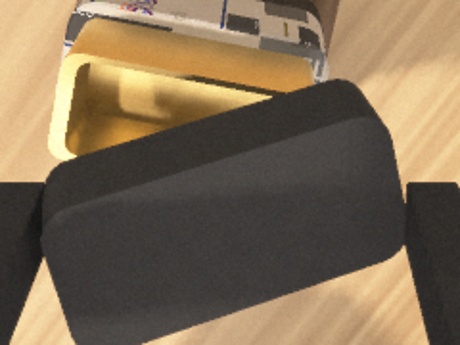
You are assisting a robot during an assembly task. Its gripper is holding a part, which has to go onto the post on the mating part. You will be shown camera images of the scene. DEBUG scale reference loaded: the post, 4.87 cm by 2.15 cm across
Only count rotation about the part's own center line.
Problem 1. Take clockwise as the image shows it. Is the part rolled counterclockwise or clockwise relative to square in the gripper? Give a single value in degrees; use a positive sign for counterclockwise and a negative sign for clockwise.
12

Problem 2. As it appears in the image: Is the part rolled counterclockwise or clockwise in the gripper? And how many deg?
12 degrees counterclockwise
